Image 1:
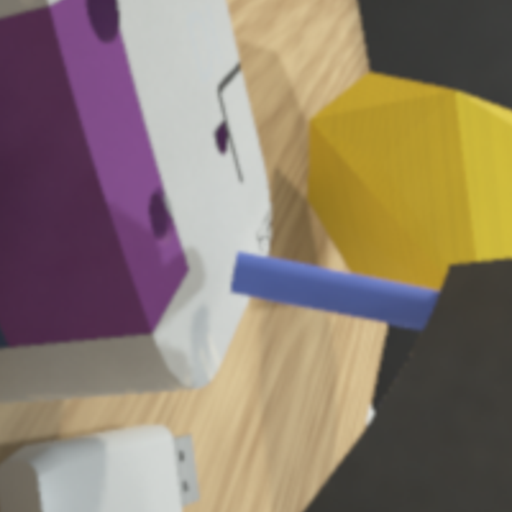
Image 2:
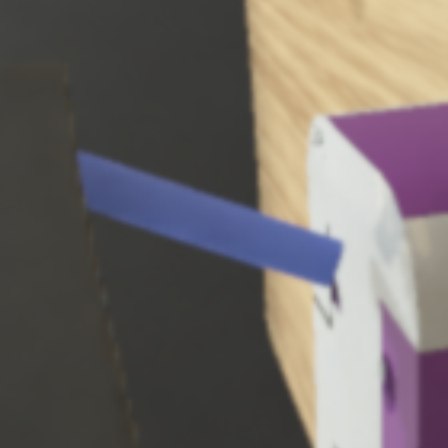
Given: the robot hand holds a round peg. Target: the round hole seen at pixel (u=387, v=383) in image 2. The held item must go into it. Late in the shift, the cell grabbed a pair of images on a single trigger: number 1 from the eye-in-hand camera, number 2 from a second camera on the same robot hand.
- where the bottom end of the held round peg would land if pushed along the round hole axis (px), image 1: (204, 275)
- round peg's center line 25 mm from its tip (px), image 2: (101, 185)
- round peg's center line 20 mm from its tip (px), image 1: (395, 303)
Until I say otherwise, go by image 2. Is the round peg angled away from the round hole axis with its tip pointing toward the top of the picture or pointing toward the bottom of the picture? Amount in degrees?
down, 25°
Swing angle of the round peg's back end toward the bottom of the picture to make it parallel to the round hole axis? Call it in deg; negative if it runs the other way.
25
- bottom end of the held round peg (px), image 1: (233, 271)
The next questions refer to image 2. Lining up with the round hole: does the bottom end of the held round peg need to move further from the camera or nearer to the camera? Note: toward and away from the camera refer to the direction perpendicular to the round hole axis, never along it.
nearer
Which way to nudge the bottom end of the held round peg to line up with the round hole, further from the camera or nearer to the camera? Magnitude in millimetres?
nearer, 1.0 mm
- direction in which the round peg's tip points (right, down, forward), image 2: [0.94, 0.32, -0.07]
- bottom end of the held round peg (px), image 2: (334, 264)
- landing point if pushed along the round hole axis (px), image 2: (370, 259)
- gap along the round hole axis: 3.8 mm
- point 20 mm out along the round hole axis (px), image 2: (190, 409)
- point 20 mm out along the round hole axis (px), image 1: (334, 193)
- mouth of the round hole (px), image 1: (161, 216)
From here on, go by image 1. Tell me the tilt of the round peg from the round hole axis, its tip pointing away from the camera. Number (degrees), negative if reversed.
-17
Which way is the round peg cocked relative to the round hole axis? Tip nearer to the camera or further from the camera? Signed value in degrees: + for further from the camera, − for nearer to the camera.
-17
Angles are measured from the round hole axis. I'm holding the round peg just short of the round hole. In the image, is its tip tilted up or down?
Up
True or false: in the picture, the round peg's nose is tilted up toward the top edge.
True
